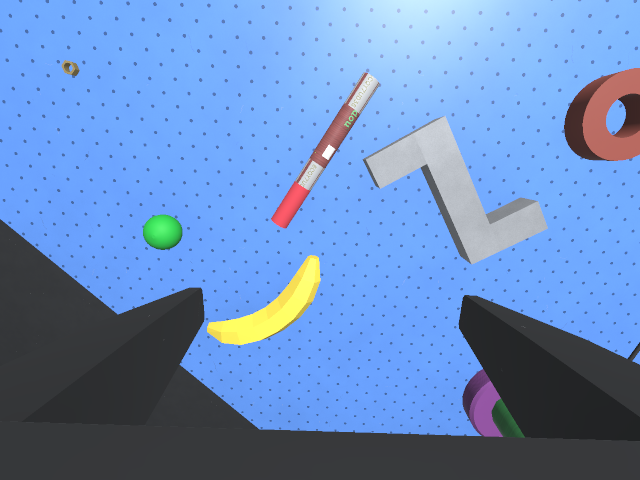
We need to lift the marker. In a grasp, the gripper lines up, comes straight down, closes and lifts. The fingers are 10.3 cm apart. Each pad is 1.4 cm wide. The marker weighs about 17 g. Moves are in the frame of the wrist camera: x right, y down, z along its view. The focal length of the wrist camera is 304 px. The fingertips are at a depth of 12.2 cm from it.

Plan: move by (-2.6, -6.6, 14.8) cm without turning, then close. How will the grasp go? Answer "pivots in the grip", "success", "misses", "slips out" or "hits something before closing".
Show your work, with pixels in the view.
Open fingertips: (238, 194) and (354, 197)
Their height above the table: 0.4 cm
Way in: clear.
The fingers overlap it by 1.2 cm from their tips.
Width at the pads: 2.8 cm
Once gripped, the pads press on it head-on.
Weight: about 17 g
Center of mass: (321, 156), 4.0 cm horizontally from the middle of where it's gripped
The pads can hold that.
Answer: success
